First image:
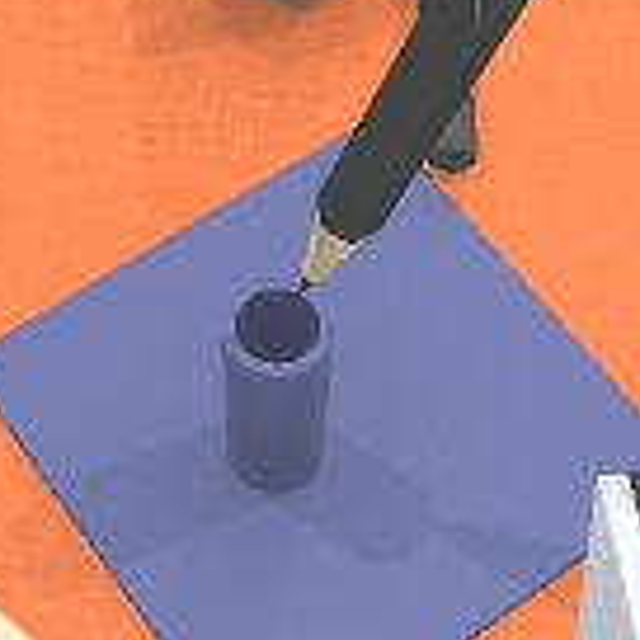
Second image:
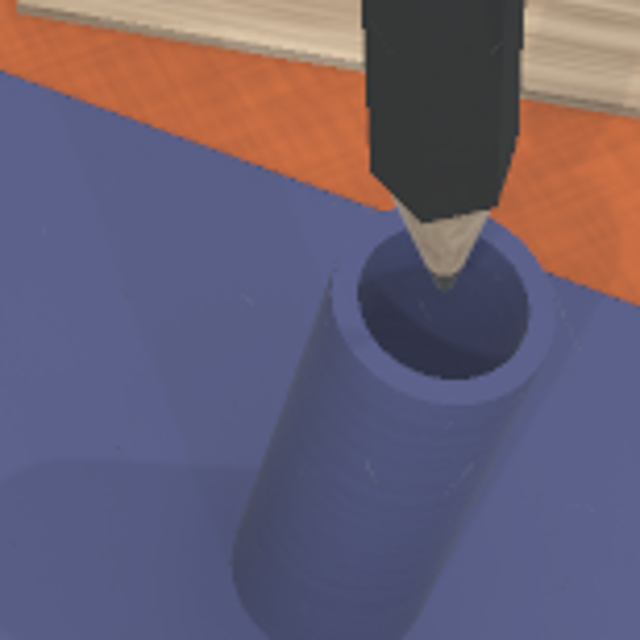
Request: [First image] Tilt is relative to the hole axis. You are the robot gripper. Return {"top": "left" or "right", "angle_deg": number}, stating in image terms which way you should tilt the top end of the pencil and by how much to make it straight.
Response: {"top": "left", "angle_deg": 16}
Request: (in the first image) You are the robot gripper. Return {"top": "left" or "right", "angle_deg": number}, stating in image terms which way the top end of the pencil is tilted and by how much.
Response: {"top": "right", "angle_deg": 16}
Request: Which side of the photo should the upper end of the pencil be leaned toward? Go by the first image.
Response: The left.
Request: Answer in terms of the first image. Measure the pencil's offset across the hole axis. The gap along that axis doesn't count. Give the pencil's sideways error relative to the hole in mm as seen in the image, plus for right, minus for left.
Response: +3.6 mm
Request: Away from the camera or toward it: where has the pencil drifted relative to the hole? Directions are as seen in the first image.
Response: Away from it
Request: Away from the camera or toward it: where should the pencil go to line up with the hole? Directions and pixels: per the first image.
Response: Toward it
